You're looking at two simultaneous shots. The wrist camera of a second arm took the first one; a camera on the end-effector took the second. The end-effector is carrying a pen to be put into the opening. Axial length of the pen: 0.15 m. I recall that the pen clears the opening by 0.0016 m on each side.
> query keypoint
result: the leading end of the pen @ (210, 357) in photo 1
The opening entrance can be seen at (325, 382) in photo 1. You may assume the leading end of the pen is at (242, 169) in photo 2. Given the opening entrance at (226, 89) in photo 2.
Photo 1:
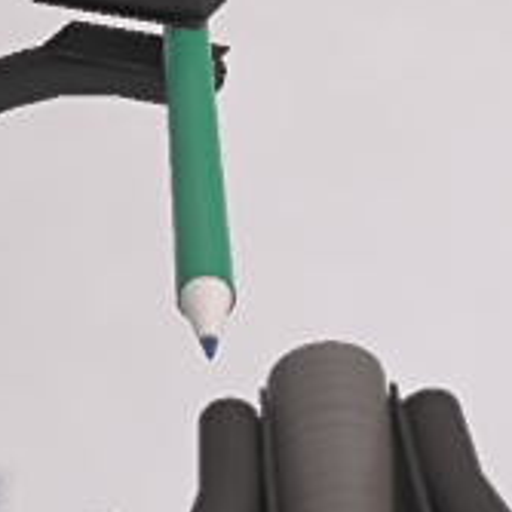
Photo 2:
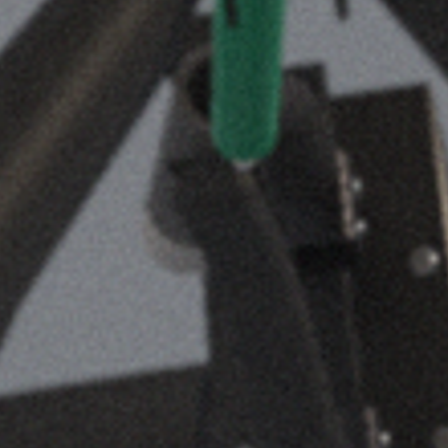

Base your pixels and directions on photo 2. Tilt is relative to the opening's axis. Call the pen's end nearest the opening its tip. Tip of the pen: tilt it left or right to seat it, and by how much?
Left by 6°

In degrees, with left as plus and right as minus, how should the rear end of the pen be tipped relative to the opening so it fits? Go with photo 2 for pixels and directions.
-6°

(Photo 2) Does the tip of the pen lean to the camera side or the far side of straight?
It leans to the far side, by 4°.

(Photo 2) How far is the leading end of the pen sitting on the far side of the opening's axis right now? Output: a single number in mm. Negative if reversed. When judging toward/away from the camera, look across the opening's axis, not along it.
-12.3

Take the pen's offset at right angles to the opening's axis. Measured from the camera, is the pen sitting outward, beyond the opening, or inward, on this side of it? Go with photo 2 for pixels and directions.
Inward
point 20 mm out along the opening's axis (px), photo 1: (313, 268)
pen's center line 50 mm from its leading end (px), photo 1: (194, 145)
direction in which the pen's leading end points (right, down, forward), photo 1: [0.06, 0.69, -0.72]
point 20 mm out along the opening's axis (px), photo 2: (248, 17)
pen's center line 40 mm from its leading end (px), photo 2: (248, 31)
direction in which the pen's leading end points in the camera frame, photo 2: [0.05, 0.46, 0.89]
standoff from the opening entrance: 4.7 mm
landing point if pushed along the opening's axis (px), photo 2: (237, 183)
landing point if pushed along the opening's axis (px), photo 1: (211, 385)
